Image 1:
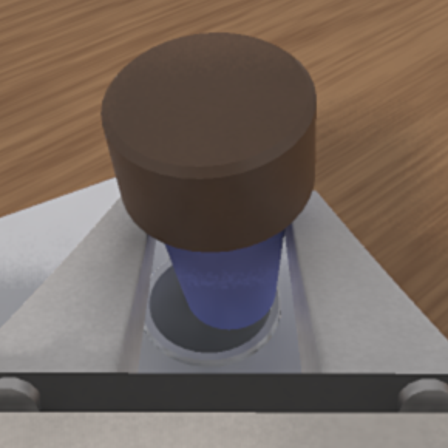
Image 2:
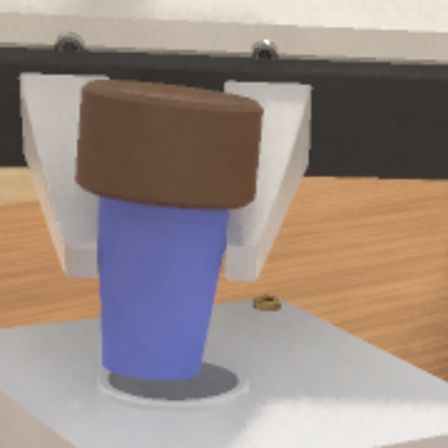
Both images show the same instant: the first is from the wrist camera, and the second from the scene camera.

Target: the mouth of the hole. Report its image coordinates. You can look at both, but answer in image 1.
(210, 299)
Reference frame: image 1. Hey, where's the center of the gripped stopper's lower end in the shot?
(231, 289)
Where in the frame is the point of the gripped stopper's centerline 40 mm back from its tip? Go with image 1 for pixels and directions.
(210, 116)
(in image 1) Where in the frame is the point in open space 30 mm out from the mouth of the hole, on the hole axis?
(205, 170)
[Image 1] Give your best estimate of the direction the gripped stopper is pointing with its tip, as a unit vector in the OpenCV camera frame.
[0.07, 0.72, 0.69]
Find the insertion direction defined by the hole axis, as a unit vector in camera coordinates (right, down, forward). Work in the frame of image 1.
[0.00, 0.78, 0.63]
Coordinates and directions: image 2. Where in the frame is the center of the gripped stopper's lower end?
(151, 367)
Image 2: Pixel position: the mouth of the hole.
(173, 379)
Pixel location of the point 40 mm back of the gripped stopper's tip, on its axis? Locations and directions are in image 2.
(171, 119)
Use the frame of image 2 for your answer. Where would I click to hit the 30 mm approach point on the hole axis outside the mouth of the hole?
(176, 197)
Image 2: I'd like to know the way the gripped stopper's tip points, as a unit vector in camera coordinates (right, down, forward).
[-0.13, 0.96, 0.23]
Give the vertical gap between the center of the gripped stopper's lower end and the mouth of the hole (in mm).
2 mm
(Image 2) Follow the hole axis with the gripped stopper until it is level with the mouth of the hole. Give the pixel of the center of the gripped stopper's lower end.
(151, 379)
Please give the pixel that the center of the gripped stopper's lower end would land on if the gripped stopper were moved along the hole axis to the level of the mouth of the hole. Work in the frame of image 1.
(231, 296)
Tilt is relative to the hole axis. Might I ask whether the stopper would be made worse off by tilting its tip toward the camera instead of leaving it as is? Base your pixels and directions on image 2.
Yes
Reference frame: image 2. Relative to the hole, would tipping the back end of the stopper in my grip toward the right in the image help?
No
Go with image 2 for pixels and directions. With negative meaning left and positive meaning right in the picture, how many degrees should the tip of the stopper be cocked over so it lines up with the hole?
4°
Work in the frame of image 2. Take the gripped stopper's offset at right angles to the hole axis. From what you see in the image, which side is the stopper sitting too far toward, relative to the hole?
The left
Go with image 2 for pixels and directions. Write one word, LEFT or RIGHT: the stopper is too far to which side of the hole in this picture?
LEFT
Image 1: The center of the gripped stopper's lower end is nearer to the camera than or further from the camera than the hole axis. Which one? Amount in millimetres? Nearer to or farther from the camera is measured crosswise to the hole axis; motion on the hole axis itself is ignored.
further, 1 mm
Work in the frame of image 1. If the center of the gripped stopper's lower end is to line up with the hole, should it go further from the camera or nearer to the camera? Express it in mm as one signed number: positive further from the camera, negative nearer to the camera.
-1
